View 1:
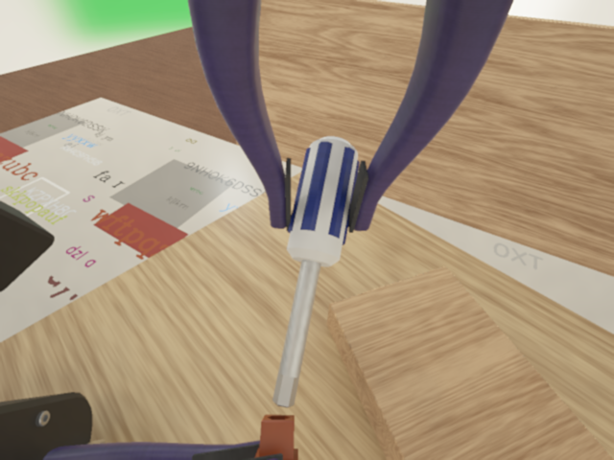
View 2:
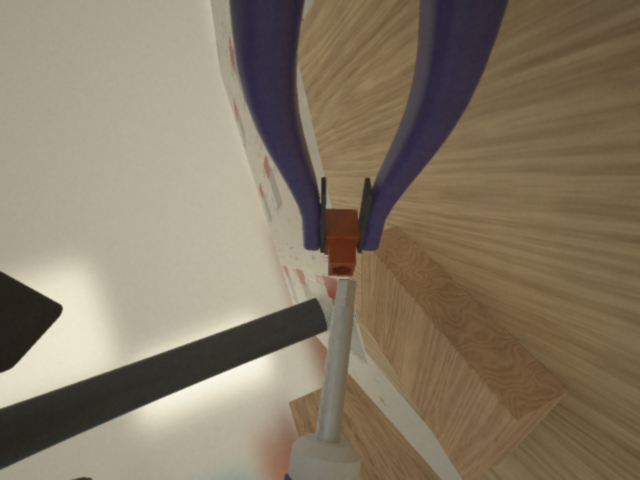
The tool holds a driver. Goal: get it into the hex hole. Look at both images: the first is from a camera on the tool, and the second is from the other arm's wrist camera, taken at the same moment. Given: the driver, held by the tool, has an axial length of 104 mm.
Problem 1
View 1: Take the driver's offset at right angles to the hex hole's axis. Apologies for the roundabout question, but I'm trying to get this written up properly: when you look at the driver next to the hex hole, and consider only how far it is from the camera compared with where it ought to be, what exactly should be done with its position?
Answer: Move it closer to the camera

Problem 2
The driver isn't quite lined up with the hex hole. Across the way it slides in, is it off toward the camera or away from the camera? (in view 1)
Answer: away

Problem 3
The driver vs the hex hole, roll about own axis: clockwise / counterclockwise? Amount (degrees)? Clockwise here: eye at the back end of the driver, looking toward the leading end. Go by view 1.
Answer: Counterclockwise, 1 degree

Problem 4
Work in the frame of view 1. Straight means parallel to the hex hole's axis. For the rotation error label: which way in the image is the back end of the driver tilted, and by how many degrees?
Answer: Right, 10°

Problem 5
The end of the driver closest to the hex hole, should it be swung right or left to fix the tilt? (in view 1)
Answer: It should be swung right.

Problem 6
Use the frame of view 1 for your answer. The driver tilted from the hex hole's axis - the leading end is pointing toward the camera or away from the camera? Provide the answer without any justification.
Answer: Away
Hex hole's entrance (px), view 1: x=278, y=417
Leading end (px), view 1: x=282, y=404
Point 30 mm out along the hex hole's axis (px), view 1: x=282, y=325
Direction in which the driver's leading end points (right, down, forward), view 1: [-0.20, 0.95, -0.24]
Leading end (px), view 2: x=347, y=281
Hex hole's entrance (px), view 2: x=341, y=270
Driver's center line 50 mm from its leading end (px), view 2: x=328, y=434
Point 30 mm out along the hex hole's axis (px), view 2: x=344, y=353
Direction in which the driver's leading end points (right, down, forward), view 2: [0.15, -0.92, 0.36]
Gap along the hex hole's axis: 3.7 mm
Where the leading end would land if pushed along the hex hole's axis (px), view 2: x=346, y=272
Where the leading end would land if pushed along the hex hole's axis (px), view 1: x=282, y=416

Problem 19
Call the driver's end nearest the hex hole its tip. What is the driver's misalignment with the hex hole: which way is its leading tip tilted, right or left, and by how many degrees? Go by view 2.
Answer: Right, 9 degrees

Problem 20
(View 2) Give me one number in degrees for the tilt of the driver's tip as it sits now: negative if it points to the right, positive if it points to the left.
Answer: -9°
